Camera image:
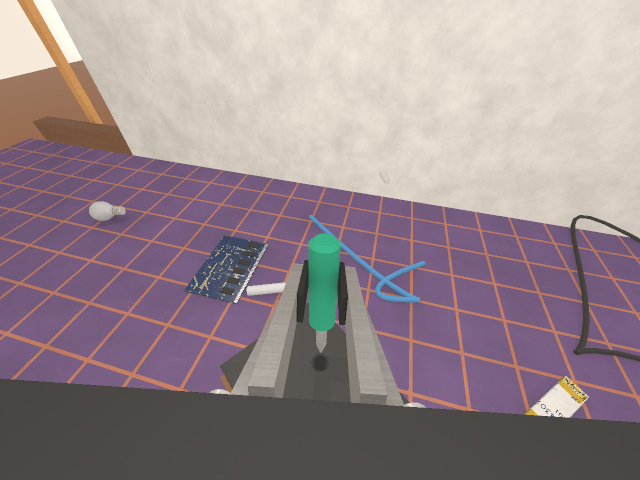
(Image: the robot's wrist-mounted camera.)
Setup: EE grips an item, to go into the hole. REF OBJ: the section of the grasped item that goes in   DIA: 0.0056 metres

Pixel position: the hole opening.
(320, 362)

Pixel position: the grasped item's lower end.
(320, 352)

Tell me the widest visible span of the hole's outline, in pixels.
15 px

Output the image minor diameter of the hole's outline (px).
14 px

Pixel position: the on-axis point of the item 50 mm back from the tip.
(323, 283)

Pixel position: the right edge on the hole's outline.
(327, 362)

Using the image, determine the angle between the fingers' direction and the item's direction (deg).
78 degrees

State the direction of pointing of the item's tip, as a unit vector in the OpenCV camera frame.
[-0.02, 0.84, 0.55]

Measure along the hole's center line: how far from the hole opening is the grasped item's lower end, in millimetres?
11.9 mm

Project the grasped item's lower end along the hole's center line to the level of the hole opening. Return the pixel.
(320, 360)

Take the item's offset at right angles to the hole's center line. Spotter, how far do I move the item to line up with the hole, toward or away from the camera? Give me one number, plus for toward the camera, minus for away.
+1.2 mm

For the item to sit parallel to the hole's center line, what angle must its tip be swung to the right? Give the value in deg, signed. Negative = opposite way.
-1

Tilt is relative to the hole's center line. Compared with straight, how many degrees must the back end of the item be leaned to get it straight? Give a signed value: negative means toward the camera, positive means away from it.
-12°
